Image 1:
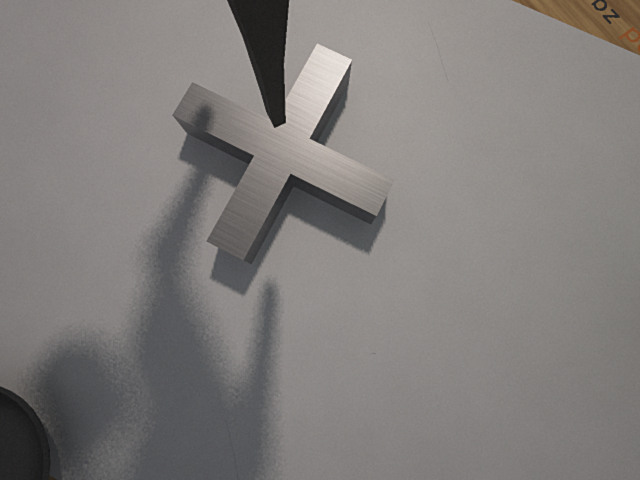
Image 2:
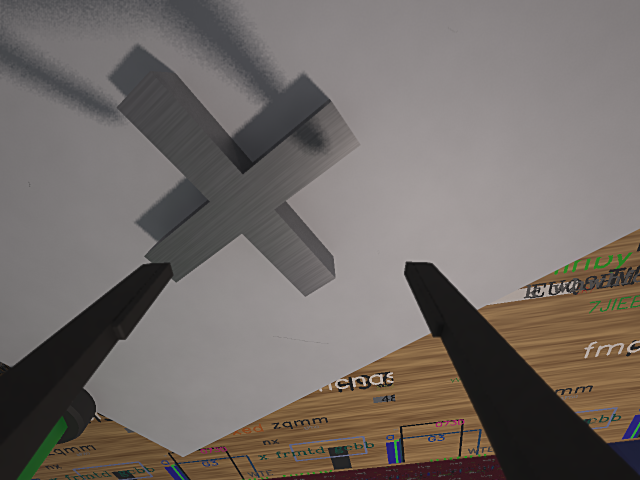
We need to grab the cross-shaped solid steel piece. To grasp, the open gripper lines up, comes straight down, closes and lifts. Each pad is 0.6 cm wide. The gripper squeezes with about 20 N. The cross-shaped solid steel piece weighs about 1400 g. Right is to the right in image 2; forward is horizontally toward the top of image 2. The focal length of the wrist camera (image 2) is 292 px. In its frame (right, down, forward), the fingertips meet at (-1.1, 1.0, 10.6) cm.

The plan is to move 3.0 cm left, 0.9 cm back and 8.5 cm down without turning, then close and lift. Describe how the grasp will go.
It's held firmly, and lifts cleanly.

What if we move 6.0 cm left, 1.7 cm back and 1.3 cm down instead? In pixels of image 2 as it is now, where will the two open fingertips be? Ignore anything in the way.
(54, 285) and (252, 284)

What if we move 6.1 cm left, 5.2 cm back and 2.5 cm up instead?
(10, 427) and (240, 424)

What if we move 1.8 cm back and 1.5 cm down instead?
(197, 283) and (389, 282)

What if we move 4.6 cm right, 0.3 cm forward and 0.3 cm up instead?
(300, 265) and (538, 263)
